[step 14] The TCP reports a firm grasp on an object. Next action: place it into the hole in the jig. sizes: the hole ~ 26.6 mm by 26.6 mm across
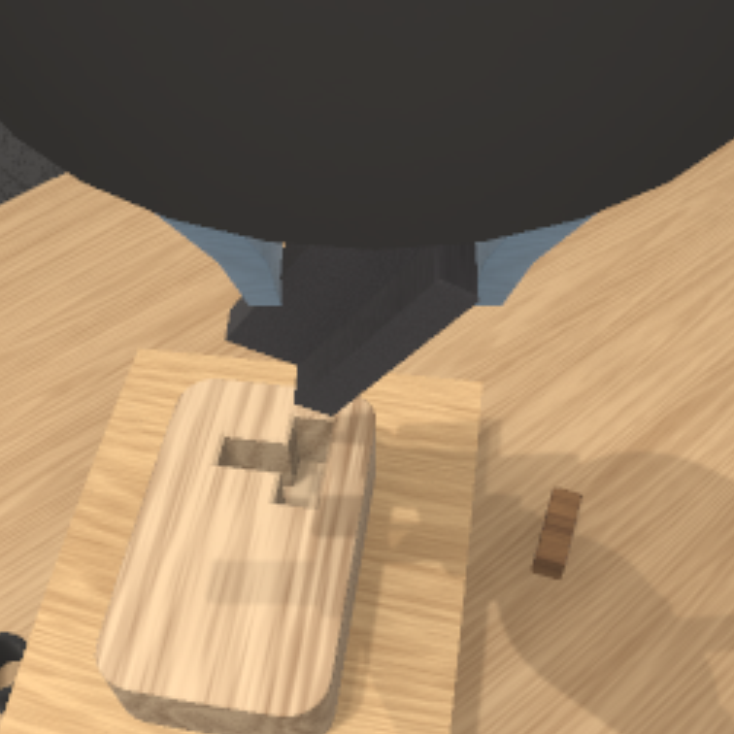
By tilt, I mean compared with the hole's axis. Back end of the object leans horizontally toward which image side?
Right
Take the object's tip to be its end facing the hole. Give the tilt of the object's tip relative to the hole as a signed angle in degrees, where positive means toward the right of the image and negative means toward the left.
-29°
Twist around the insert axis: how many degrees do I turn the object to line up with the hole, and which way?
8°, clockwise
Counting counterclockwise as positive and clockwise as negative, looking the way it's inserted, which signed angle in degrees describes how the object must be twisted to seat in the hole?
-8°
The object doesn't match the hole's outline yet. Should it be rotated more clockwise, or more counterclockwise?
It should be rotated more clockwise.
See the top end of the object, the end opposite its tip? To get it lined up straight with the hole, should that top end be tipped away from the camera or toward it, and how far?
Away from the camera, 18 degrees.
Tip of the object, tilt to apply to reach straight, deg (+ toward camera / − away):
18°
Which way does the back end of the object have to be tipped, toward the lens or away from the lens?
Away from the lens
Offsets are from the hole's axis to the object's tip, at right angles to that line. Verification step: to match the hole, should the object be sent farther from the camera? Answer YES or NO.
YES
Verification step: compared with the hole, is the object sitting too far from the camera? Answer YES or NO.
NO
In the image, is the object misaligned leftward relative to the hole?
No
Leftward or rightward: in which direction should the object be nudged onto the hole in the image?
Leftward
